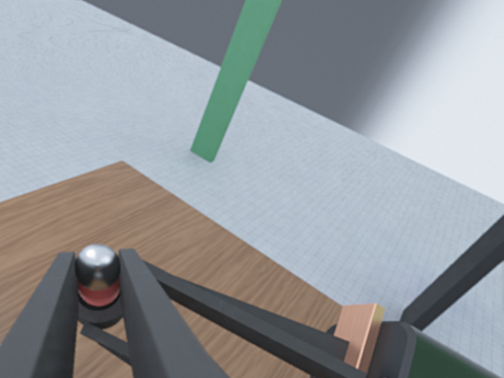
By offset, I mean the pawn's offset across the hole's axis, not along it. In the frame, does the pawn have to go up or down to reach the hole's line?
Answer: It has to go down in the frame.

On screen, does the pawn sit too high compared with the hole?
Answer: Yes
